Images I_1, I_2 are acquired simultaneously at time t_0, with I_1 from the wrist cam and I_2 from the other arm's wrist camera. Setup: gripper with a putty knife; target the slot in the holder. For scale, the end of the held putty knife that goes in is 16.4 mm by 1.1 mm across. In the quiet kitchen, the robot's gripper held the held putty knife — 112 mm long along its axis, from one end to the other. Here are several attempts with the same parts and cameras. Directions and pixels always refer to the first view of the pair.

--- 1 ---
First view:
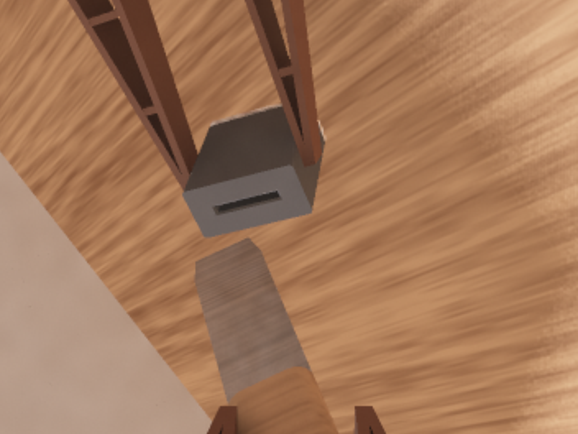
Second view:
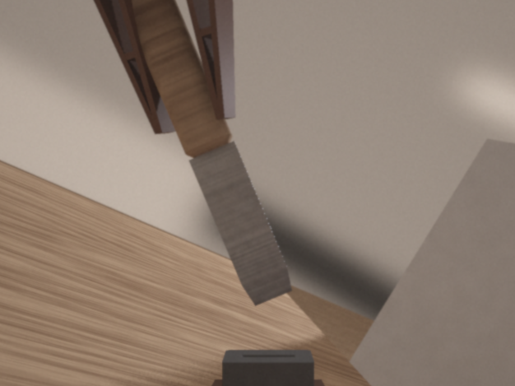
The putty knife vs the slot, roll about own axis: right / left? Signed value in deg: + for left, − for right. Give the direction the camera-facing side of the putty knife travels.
-1

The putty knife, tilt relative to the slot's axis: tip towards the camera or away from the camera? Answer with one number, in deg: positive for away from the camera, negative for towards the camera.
14

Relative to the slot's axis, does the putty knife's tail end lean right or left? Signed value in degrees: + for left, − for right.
-18

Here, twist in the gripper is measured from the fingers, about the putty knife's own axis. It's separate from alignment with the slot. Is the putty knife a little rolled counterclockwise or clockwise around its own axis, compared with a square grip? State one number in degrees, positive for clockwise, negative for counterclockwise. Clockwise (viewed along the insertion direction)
-21

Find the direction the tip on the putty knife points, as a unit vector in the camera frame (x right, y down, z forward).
[-0.23, -0.39, 0.89]

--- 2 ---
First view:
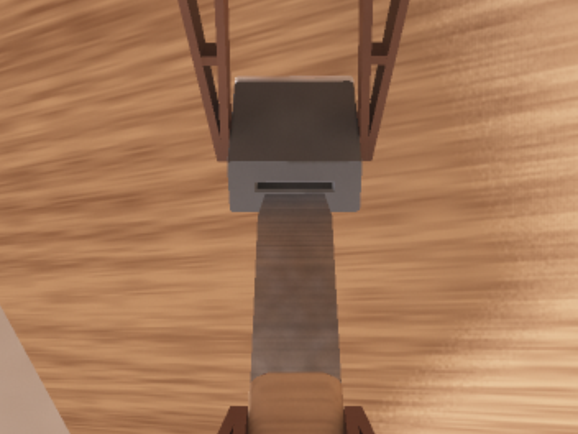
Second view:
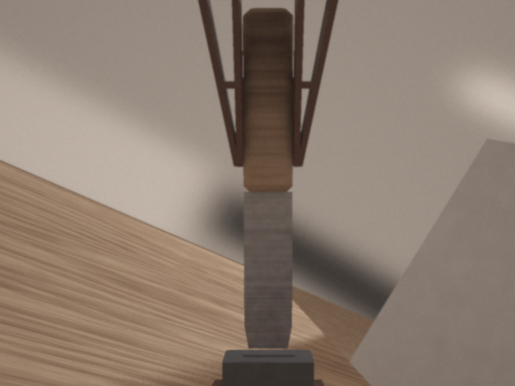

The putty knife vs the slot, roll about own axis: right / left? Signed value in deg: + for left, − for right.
0

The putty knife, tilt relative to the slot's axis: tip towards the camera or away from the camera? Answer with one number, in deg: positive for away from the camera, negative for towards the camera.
0

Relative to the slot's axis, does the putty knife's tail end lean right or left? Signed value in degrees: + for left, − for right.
0

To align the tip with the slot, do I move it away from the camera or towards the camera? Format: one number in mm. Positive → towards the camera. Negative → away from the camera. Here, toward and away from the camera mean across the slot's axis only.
0.0

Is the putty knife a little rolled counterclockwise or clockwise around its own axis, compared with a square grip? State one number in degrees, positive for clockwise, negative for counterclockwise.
0

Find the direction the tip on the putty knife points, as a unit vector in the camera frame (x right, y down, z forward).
[0.01, -0.60, 0.80]

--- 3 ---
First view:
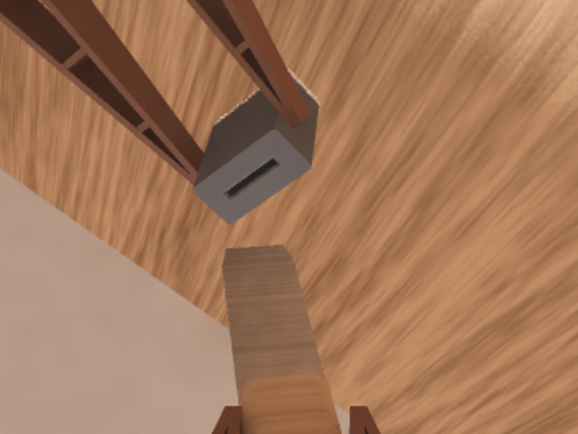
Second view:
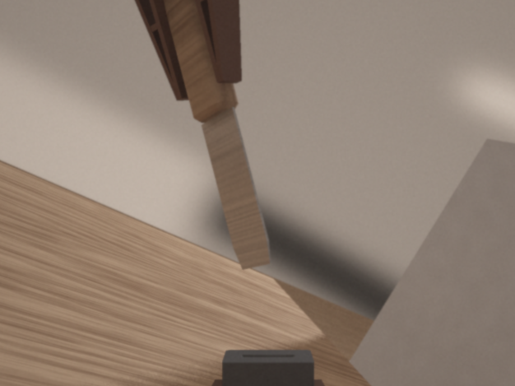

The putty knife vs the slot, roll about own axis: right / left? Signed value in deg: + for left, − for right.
-41

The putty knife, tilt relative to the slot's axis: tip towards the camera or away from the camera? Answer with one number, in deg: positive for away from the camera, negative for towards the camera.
10

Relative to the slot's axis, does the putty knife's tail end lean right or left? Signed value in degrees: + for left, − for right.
-11

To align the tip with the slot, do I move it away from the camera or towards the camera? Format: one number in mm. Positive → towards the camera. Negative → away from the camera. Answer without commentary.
-1.7

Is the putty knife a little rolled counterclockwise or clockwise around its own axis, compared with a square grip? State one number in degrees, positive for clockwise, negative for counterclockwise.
0

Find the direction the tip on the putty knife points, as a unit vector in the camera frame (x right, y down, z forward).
[-0.12, -0.39, 0.91]

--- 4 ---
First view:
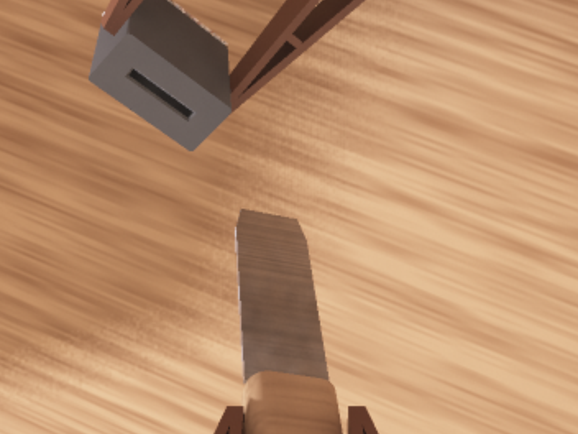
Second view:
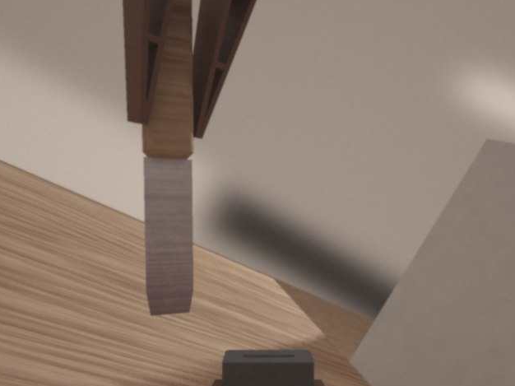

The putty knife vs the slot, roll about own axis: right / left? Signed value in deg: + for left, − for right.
27

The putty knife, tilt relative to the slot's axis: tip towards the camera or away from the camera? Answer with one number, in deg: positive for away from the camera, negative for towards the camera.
0

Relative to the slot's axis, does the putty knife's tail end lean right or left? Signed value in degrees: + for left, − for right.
0

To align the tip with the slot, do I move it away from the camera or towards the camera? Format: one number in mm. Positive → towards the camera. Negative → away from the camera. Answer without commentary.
24.2

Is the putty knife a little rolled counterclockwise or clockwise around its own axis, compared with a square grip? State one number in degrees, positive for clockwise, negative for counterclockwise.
17

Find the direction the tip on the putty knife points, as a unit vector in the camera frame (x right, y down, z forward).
[-0.08, -0.52, 0.85]

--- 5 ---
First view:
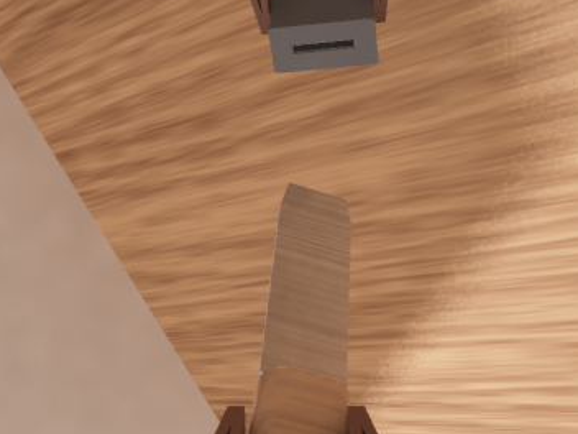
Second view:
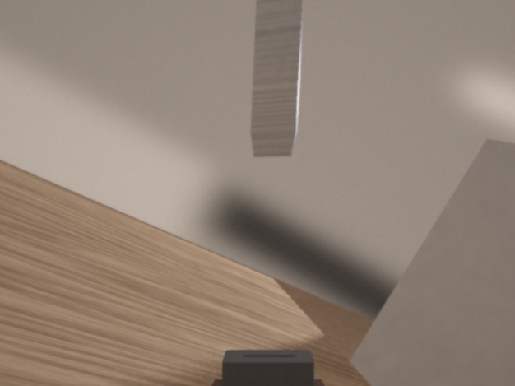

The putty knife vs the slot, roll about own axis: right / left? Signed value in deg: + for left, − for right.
-25

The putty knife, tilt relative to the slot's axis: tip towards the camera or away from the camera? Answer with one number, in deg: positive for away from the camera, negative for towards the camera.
-1

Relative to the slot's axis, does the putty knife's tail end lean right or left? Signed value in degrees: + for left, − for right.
3

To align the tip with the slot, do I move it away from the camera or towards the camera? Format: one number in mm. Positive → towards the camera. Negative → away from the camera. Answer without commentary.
-2.3

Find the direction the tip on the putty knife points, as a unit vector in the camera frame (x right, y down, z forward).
[0.08, -0.61, 0.79]

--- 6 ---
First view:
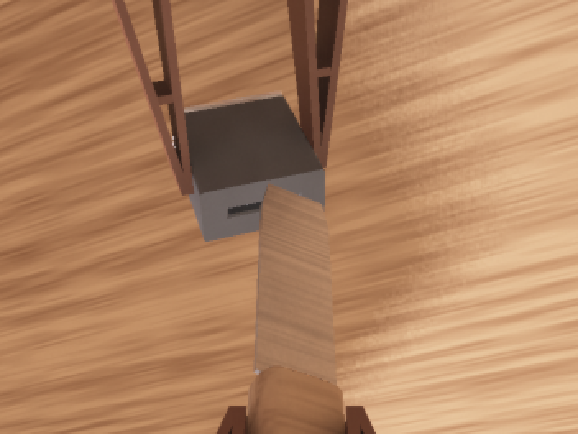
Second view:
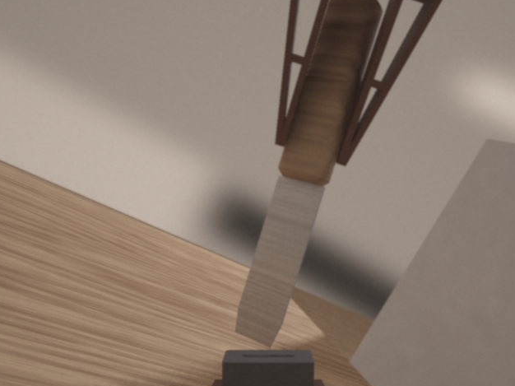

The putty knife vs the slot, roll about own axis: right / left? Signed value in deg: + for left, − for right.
-27

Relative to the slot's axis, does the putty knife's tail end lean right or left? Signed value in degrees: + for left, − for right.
16

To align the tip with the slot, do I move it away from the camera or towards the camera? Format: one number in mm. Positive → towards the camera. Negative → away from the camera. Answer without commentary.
-6.4

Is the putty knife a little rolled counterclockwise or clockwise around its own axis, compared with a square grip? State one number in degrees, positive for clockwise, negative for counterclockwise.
27

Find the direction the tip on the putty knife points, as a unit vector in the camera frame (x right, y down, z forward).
[0.01, -0.60, 0.80]
